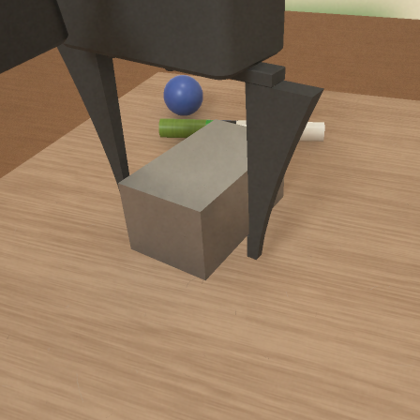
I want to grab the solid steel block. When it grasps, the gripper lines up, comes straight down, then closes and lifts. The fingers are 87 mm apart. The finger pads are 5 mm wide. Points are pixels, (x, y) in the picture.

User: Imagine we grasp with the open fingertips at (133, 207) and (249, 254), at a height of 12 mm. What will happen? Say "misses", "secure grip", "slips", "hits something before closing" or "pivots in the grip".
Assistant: pivots in the grip
